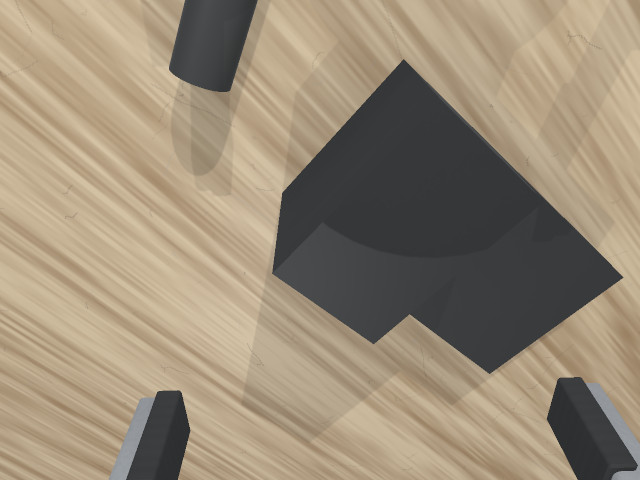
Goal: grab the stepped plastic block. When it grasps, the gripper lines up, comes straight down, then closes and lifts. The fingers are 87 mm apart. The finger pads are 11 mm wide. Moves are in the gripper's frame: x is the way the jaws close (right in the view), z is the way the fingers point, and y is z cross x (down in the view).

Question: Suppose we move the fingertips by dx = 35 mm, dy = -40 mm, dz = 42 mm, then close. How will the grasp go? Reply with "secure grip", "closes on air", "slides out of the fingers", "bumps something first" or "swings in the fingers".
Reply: bumps something first
